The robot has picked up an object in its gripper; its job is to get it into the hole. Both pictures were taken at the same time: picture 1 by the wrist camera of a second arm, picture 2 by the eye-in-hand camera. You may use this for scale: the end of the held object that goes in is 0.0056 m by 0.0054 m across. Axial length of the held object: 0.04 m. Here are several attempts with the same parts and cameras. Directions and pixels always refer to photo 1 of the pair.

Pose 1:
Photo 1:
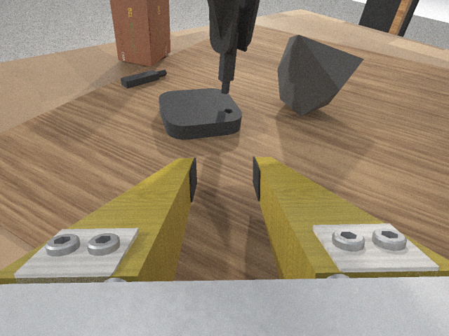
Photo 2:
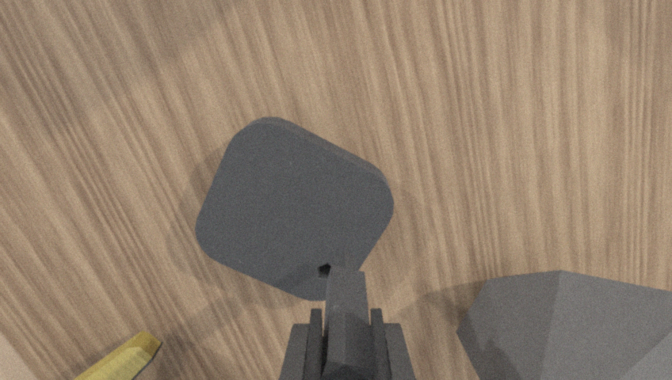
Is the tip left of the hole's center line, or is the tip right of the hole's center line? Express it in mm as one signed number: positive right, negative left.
-3.8
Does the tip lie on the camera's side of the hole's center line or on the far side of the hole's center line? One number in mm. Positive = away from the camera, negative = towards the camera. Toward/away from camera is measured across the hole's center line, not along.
+11.3
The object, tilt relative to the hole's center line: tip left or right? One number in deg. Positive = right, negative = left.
0
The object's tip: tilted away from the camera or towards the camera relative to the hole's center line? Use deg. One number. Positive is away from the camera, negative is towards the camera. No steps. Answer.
0
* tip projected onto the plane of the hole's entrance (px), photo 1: (223, 102)
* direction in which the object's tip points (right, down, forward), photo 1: [-0.08, 0.77, 0.64]
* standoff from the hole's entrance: 7.8 mm

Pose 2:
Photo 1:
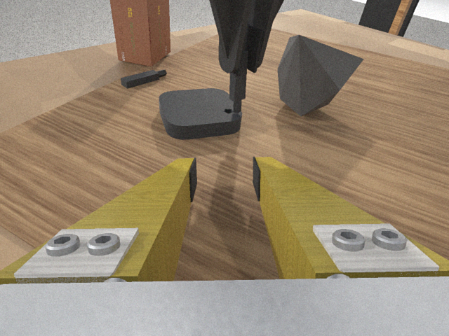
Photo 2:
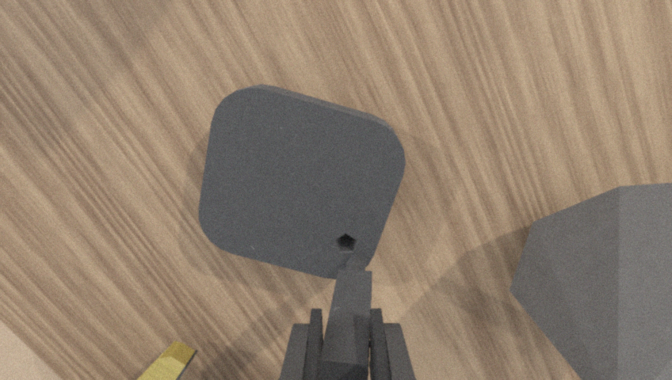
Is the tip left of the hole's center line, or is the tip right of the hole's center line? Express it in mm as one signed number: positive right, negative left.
+5.6
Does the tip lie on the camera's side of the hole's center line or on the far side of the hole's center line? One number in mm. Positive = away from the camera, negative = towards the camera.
-1.7
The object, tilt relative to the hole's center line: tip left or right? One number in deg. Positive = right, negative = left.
+4
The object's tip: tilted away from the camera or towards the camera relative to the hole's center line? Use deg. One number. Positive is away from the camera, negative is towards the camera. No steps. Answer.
+2
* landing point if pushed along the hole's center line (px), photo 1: (236, 113)
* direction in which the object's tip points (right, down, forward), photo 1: [-0.01, 0.75, 0.66]
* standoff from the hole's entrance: 1.5 mm
